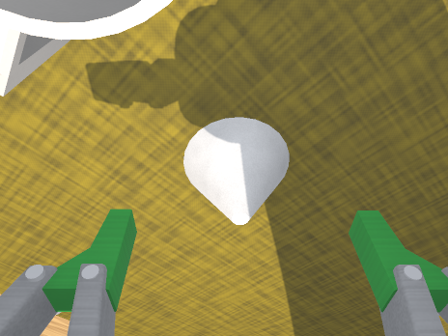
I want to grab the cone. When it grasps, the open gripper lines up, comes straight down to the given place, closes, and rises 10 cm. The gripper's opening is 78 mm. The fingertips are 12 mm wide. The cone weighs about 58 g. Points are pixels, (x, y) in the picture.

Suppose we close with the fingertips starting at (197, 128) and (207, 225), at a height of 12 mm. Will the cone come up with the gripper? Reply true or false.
false
